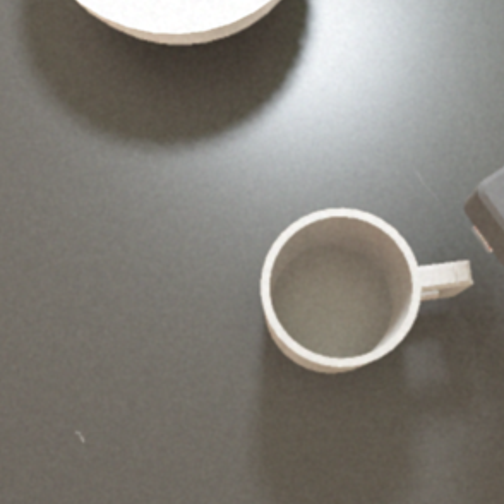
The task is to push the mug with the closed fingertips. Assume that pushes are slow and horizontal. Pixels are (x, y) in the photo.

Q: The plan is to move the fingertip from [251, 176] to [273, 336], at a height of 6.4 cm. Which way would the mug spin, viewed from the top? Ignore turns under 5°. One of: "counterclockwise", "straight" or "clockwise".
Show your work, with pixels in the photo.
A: In the photo, it goes mostly down.
The center of mass is at [346, 296]. Projected to the push's height, it's at [350, 289].
The push's line passes left of the center of mass.
Pushing down, left of the center of mass, turns it counterclockwise.
Answer: counterclockwise
